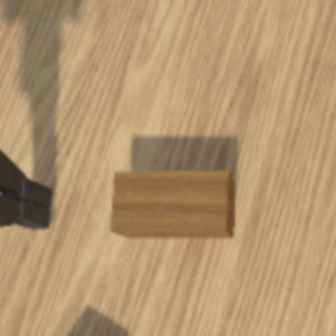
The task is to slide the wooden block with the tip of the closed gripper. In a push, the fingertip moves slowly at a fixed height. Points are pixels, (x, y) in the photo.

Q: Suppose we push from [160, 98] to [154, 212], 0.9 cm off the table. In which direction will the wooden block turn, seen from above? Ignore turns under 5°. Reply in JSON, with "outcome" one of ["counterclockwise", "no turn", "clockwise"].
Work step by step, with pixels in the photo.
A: In the photo, it goes mostly down.
The center of mass is at [176, 205].
The push's line passes left of the center of mass.
Pushing down, left of the center of mass, turns it counterclockwise.
Answer: {"outcome": "counterclockwise"}
